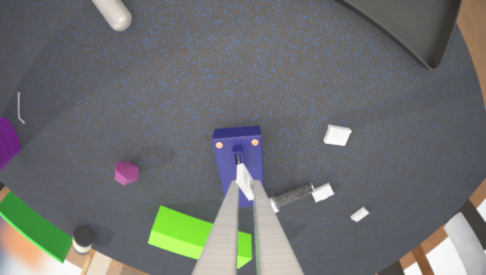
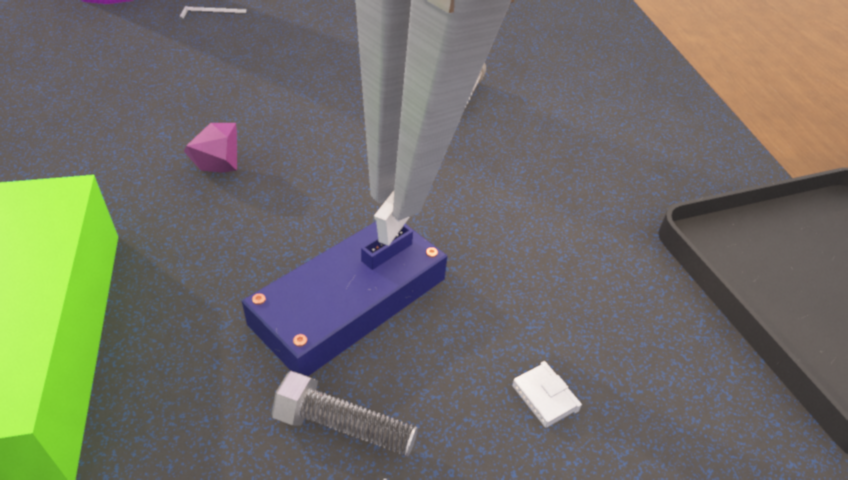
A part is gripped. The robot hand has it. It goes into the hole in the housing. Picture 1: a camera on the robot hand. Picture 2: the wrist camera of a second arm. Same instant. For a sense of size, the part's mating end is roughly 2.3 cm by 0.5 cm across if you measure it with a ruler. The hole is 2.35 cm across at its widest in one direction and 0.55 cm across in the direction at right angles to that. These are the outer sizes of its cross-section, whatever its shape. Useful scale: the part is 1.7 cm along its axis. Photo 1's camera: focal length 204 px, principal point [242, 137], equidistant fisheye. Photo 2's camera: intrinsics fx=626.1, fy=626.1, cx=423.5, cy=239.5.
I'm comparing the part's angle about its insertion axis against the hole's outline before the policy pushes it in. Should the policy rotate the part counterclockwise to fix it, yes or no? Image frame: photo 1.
No.
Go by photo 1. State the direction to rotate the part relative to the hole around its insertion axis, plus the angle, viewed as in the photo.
clockwise, 17.9°
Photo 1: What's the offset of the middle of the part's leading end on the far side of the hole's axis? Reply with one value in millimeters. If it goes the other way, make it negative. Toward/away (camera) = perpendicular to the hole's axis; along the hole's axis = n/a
-0.6
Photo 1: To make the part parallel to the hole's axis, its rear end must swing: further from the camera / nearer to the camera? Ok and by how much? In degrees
6.6 deg nearer
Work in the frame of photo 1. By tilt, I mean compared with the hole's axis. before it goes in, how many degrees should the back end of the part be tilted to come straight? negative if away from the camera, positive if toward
+6.6°
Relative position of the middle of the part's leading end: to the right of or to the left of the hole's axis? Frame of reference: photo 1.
Right
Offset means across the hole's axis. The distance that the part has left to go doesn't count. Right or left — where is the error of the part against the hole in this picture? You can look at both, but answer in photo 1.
Right
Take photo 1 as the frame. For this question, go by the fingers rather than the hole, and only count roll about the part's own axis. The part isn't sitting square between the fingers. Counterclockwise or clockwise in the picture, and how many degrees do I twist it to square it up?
Clockwise, 23.2°
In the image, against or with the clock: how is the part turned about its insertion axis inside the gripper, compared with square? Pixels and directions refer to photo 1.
against the clock
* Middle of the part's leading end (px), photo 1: [245, 173]
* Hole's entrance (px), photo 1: [239, 164]
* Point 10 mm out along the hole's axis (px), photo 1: [238, 172]
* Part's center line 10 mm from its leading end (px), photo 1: [246, 182]
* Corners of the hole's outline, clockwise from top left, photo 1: [234, 153], [240, 152], [243, 174], [237, 175]
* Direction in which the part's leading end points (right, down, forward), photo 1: [-0.01, -0.61, 0.79]
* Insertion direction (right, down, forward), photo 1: [0.00, -0.52, 0.86]
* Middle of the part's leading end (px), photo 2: [396, 226]
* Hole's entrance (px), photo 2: [387, 238]
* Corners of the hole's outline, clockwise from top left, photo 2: [364, 247], [401, 224], [409, 230], [372, 253]
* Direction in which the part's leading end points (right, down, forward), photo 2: [0.02, 0.66, 0.75]
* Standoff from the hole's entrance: 11.7 mm
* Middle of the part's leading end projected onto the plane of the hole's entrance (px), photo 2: [395, 245]
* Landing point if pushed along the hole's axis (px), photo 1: [245, 164]
